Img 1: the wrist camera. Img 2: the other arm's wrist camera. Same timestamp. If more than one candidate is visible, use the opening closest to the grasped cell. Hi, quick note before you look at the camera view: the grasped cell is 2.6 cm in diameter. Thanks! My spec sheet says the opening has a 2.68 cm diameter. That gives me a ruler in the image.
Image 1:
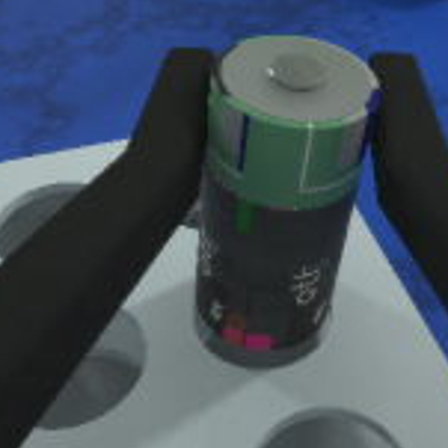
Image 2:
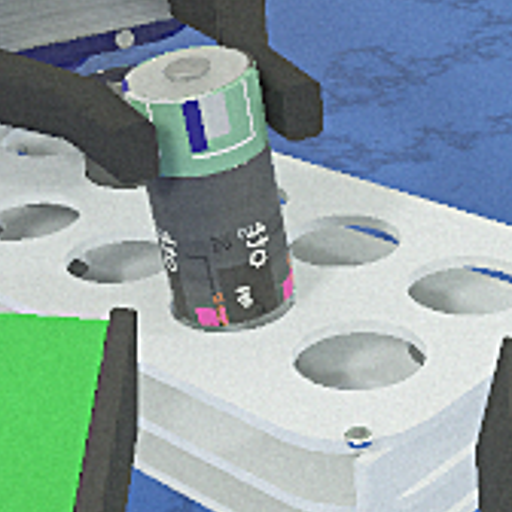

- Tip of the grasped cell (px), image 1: (262, 294)
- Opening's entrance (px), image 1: (262, 308)
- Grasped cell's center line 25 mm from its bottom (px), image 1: (277, 196)
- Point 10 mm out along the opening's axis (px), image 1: (262, 273)
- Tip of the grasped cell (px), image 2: (234, 292)
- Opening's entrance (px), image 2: (232, 301)
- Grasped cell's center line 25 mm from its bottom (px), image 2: (212, 187)
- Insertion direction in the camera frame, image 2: [0.06, 0.85, 0.52]
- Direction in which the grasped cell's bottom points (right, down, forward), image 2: [0.15, 0.81, 0.56]
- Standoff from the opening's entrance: 2.7 mm
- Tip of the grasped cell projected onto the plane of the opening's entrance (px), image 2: (235, 303)
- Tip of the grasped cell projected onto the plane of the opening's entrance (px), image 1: (262, 303)
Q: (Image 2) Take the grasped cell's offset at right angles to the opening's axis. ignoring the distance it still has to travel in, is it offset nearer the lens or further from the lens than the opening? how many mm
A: nearer the lens, 1.2 mm
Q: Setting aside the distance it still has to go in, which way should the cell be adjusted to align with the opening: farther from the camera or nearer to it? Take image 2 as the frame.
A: Farther
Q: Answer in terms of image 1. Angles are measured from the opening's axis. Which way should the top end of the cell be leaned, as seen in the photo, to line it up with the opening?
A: Left
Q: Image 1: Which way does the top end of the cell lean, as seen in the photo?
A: Right
